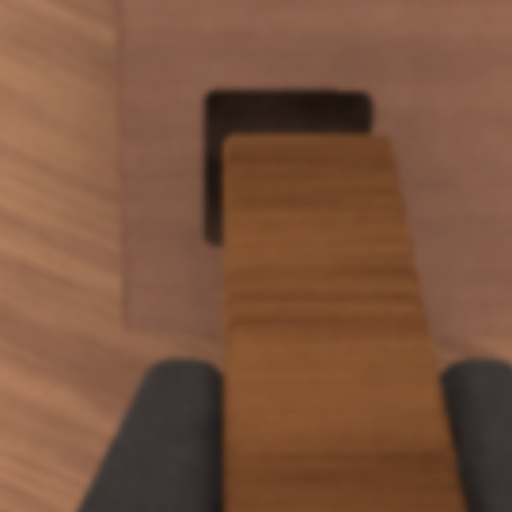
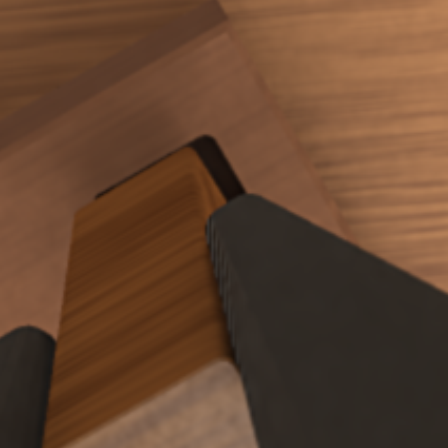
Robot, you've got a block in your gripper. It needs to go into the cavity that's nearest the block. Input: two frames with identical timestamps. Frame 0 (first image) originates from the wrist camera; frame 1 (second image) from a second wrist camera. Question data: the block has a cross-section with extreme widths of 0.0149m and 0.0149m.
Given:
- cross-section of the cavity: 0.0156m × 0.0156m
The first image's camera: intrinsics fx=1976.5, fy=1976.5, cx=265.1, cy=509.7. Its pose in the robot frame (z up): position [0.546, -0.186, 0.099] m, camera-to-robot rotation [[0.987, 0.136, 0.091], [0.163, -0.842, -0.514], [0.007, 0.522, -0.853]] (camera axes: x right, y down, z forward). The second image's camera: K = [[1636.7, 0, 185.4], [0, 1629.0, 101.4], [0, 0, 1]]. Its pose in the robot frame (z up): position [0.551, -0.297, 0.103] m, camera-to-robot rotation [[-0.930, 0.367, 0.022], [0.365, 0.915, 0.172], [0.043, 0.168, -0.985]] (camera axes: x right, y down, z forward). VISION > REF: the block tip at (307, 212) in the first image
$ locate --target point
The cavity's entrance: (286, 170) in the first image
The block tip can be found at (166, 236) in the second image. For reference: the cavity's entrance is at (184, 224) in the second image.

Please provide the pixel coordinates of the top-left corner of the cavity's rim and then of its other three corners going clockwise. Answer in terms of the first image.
(202, 88), (374, 90), (367, 248), (203, 246)

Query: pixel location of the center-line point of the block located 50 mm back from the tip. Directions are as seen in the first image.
(333, 496)

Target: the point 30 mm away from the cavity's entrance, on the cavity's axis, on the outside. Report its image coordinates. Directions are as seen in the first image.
(292, 311)

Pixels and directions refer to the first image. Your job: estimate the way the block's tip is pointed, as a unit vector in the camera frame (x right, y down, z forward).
[-0.02, -0.52, 0.85]

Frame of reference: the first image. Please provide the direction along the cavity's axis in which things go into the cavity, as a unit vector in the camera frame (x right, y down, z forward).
[-0.01, -0.52, 0.85]

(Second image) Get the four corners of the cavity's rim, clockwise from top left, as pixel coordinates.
(88, 200), (210, 130), (279, 247), (158, 316)

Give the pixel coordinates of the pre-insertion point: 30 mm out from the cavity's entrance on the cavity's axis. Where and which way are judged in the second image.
(197, 301)

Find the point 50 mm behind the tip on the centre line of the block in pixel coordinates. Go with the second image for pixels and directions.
(180, 402)

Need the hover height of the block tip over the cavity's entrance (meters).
0.007 m

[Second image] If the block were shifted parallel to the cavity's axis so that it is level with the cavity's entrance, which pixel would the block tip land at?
(164, 221)

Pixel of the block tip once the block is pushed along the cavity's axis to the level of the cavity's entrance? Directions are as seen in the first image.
(305, 184)

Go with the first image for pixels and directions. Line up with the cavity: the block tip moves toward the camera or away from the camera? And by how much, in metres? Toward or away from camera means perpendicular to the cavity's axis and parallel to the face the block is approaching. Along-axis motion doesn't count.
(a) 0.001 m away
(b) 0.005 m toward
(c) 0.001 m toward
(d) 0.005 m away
c

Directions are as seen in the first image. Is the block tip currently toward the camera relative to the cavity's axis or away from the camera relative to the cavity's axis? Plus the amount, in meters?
away, 0.001 m

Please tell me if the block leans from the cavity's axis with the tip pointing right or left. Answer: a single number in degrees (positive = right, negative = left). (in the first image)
-1

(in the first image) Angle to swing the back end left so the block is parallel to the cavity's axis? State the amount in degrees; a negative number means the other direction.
+1

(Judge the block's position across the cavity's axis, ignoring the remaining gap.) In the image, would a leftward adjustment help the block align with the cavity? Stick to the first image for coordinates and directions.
Yes

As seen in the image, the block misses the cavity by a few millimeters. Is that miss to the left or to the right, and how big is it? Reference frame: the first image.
To the right, 2 mm

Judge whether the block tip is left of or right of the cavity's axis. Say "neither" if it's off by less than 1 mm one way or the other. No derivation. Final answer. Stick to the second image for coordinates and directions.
left
